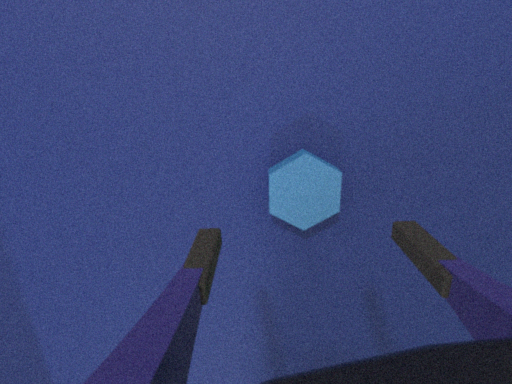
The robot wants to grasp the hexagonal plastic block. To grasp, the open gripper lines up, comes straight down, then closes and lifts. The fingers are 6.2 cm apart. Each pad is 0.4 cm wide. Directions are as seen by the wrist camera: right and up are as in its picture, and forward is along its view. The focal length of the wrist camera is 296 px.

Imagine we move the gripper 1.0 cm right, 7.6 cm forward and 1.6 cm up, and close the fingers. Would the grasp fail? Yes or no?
No

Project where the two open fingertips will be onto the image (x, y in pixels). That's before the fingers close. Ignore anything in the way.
[250, 192] and [350, 187]
